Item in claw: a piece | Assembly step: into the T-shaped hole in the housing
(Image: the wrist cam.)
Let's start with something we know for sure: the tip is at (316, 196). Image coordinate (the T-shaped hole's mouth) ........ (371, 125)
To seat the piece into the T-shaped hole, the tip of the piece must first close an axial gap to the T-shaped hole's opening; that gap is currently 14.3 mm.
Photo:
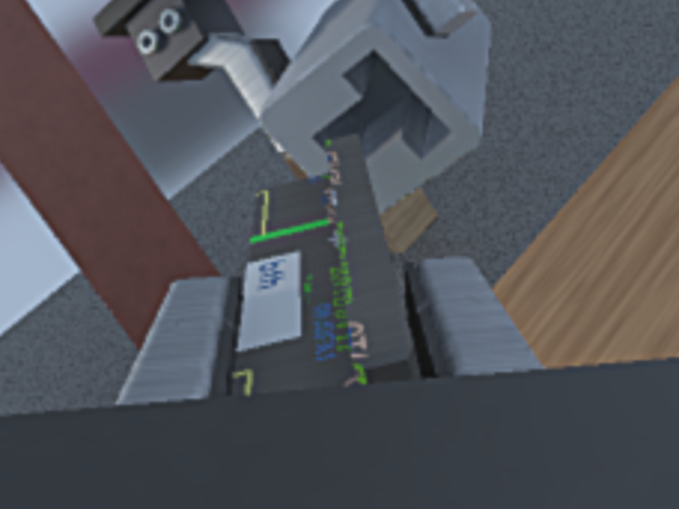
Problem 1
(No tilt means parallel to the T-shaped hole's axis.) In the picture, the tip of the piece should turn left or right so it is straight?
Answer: right
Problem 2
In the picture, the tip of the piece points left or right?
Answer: left
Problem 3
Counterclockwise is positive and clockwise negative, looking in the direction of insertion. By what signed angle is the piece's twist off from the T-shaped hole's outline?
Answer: -30°
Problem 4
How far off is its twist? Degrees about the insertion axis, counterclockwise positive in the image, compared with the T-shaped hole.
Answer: -30
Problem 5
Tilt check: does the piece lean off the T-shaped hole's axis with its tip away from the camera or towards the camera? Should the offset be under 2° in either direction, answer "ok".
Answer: away
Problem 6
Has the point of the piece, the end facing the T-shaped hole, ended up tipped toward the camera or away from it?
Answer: Away from it
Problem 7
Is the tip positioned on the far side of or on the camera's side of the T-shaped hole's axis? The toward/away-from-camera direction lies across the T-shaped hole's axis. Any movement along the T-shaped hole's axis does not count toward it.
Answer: far side
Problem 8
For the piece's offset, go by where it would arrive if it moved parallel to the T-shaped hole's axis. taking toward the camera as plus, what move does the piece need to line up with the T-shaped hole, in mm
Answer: +8.8 mm
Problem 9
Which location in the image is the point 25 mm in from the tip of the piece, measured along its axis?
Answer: (321, 263)
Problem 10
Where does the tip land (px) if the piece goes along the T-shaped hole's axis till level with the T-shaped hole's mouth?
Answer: (333, 154)
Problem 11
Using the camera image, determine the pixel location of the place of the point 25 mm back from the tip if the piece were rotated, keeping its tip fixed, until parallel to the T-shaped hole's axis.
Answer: (275, 293)
